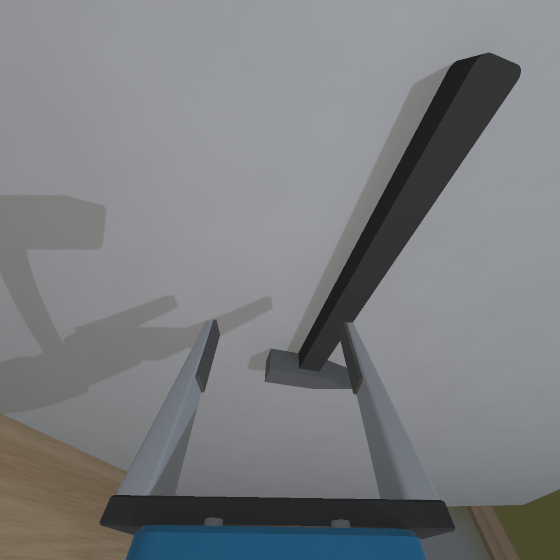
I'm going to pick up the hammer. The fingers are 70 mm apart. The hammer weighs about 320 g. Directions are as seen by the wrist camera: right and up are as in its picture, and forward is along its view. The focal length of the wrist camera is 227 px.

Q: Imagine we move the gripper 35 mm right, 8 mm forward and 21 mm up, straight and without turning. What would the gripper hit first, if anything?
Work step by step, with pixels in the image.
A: Path of the gripper's tip: (279, 328) to (337, 291)
Height above the table: 50 mm to 31 mm
Nothing is in the way.
Answer: Nothing
